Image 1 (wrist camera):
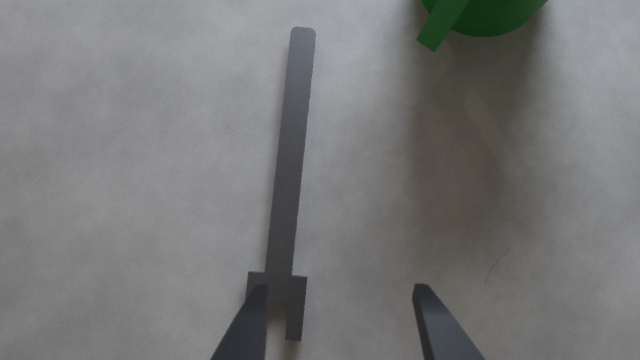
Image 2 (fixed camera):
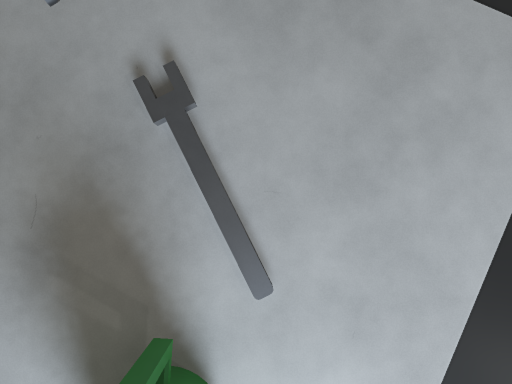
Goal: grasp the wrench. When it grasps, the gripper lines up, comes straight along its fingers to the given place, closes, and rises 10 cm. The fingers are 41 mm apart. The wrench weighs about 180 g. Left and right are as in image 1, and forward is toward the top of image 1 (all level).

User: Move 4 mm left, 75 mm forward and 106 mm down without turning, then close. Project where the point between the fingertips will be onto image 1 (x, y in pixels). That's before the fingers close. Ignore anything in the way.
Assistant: (318, 124)

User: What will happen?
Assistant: The fingers miss it, and close on air.
